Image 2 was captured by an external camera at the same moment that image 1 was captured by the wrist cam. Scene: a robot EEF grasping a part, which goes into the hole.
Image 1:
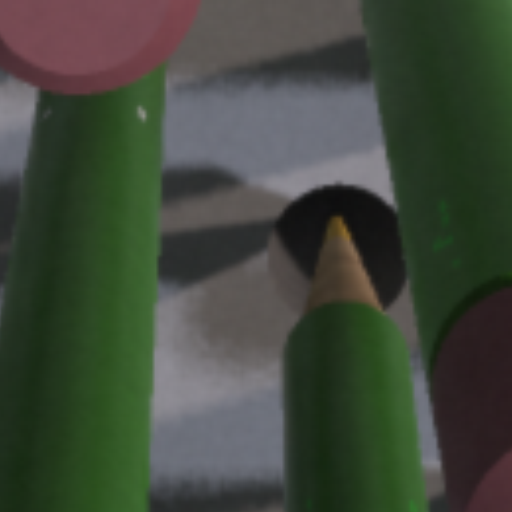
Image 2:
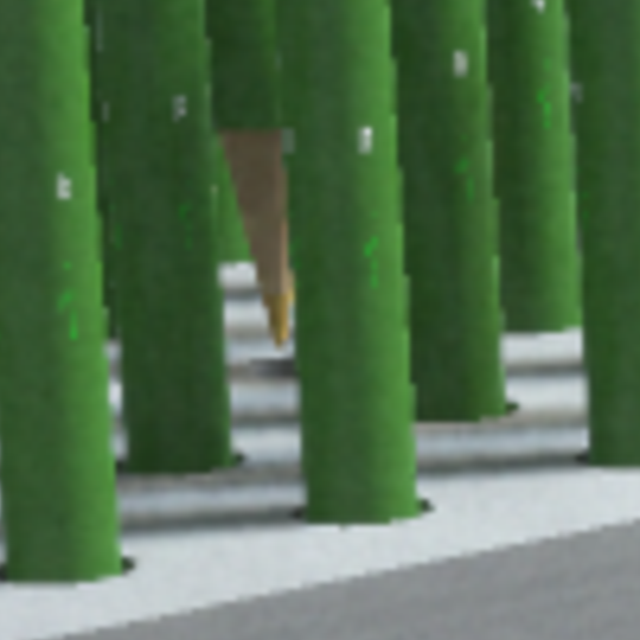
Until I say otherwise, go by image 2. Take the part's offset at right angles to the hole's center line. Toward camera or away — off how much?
3 mm away from the camera.
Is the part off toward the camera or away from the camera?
away from the camera
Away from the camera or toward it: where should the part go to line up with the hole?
Toward it
